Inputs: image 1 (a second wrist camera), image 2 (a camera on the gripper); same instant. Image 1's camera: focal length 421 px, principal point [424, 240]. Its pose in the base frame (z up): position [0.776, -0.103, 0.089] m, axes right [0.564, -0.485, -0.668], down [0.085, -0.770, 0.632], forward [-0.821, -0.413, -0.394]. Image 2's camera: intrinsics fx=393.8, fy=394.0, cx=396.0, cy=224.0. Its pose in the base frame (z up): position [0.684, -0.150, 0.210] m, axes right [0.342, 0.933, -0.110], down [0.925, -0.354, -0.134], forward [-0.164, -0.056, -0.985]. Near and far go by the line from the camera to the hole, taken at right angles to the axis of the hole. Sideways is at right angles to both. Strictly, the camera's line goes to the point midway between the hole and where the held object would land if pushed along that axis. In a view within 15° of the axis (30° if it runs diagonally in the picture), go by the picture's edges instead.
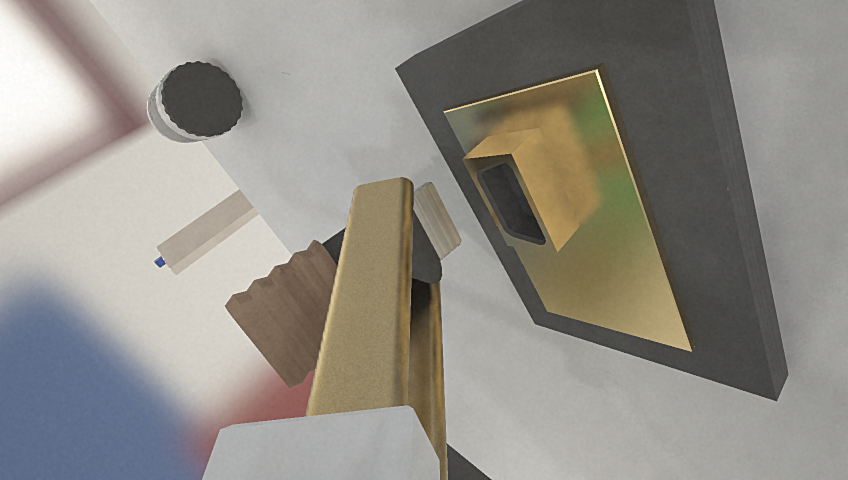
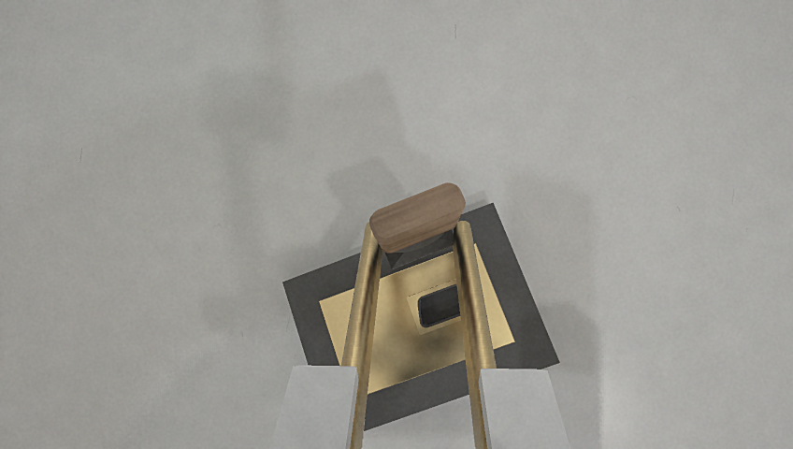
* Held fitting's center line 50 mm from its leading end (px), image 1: [309, 309]
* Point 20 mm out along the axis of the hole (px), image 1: [461, 254]
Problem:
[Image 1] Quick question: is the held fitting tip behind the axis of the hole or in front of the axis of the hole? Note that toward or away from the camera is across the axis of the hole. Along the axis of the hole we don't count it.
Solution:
Behind
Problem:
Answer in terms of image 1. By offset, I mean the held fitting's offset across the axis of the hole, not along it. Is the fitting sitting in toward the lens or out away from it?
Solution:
out
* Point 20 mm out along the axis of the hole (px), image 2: [444, 308]
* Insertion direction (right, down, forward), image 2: [0.11, 0.13, 0.98]
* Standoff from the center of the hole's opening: 2 mm
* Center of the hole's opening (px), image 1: [509, 205]
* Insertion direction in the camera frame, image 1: [0.67, -0.63, 0.39]
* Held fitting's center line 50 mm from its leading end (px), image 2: [417, 221]
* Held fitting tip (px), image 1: [438, 212]
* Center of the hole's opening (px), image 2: [443, 304]
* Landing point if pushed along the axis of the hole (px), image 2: [417, 244]
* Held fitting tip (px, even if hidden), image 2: [417, 244]
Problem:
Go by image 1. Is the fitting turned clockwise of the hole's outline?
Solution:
No.
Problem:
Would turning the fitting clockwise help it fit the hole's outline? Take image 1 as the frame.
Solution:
Yes.
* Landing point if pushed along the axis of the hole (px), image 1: [443, 207]
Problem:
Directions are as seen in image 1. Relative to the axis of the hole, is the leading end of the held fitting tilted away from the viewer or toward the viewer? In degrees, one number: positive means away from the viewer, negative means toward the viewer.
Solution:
0
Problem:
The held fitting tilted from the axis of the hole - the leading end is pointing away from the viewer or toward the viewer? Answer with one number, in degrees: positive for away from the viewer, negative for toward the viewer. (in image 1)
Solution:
0
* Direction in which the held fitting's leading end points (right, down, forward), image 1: [0.73, -0.56, 0.38]
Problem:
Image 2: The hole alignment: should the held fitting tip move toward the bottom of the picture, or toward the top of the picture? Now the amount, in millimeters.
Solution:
Down, 28 mm
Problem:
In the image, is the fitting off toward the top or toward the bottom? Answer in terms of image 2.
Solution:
Top
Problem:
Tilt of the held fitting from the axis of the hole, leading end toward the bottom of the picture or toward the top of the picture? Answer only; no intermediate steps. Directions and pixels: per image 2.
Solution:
Down
